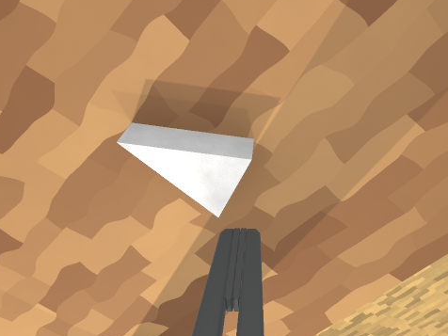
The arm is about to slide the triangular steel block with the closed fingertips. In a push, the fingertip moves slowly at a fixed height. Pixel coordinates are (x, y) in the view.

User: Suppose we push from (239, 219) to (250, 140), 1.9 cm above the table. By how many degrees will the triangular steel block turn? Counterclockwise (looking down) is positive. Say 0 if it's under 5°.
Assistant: 14
